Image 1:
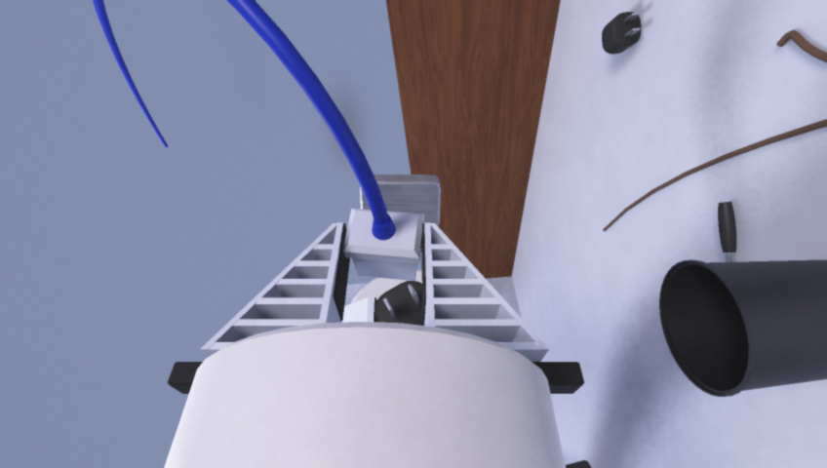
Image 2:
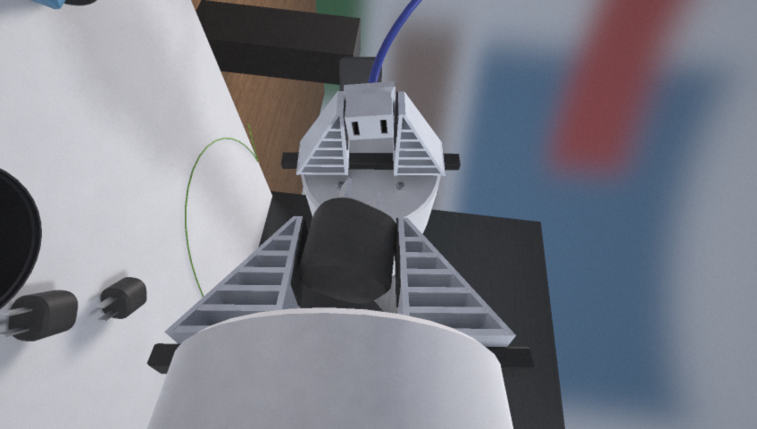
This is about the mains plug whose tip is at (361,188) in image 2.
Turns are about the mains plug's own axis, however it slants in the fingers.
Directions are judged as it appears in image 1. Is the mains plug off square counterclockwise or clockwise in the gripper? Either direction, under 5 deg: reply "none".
Counterclockwise
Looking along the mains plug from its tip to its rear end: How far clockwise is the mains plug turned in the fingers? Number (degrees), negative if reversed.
-30
